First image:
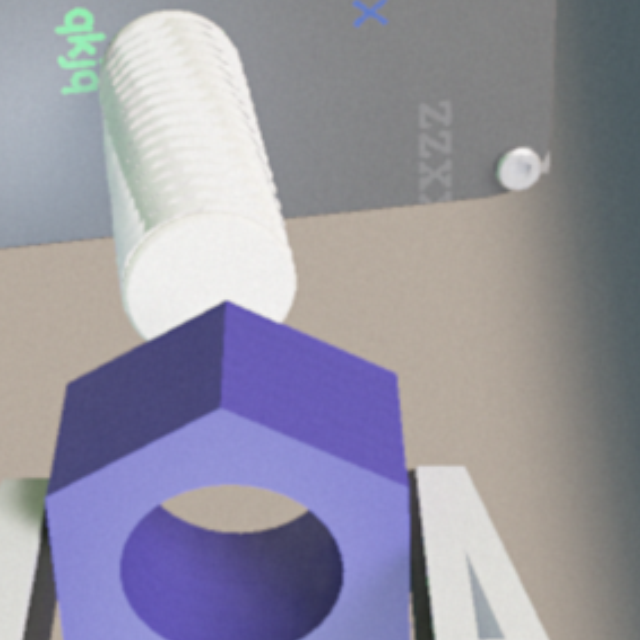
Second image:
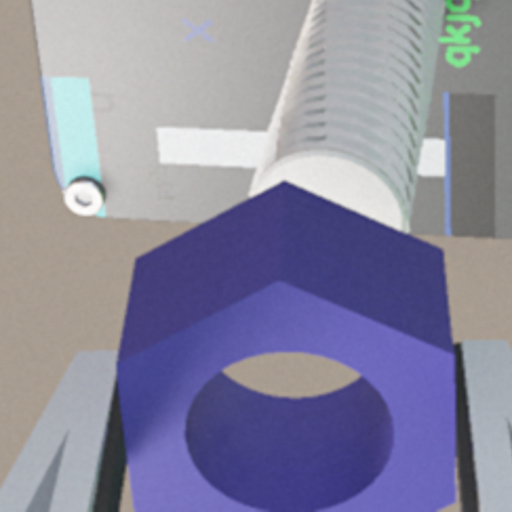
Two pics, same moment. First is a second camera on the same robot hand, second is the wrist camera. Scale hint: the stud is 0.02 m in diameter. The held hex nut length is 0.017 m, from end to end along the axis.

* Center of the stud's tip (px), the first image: (210, 290)
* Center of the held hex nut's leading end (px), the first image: (236, 452)
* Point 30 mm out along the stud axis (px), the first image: (242, 462)
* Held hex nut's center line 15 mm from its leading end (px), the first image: (232, 557)
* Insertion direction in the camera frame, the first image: [-0.13, -0.42, 0.90]
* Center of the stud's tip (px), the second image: (326, 219)
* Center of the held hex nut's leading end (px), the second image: (293, 322)
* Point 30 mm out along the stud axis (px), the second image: (285, 388)
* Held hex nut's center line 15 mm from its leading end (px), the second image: (290, 420)
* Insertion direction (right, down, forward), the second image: [0.15, -0.44, 0.89]
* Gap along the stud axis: 24 mm
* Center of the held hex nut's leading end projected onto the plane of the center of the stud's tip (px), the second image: (325, 194)
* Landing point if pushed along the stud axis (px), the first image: (211, 318)
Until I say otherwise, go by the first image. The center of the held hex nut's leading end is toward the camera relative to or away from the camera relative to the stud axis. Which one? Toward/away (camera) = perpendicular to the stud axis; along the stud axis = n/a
Away
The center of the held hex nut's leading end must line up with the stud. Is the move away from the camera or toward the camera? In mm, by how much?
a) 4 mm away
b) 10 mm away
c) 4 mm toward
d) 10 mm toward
c
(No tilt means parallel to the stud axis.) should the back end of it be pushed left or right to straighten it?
right
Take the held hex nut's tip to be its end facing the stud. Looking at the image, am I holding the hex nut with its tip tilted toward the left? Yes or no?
No
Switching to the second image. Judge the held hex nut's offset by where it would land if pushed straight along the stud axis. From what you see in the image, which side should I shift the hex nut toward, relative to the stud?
The right
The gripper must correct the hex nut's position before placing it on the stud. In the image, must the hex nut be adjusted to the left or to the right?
To the right
